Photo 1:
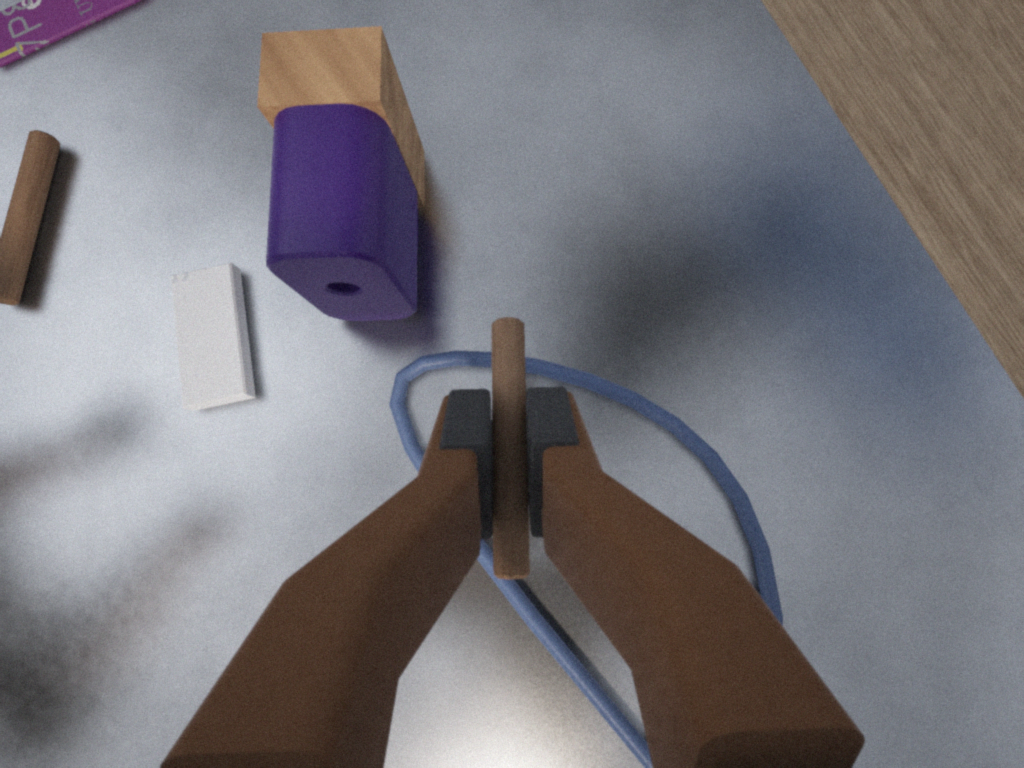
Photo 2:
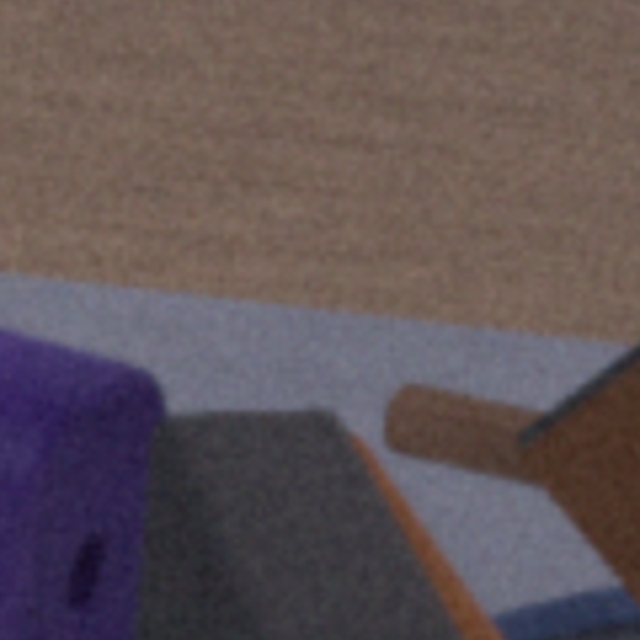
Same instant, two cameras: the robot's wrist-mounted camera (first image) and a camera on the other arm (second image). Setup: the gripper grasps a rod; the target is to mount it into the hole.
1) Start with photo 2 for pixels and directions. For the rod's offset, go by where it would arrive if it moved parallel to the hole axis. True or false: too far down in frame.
False
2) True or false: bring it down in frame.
True
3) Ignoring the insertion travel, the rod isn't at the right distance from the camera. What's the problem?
It's too far from the camera.
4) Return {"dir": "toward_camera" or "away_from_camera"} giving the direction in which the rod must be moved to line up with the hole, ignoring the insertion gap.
{"dir": "toward_camera"}
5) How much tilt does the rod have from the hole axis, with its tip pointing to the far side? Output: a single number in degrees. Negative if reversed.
+2
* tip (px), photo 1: (507, 321)
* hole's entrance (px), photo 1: (343, 289)
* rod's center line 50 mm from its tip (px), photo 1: (511, 534)
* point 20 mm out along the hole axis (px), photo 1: (341, 363)
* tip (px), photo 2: (395, 416)
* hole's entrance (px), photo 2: (90, 574)
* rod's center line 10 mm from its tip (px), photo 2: (482, 436)
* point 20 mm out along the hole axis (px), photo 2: (269, 636)
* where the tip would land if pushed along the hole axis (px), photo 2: (287, 385)
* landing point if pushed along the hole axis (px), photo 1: (506, 271)
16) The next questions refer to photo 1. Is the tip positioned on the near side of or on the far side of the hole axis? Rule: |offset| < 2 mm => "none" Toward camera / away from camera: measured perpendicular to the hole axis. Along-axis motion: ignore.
near side
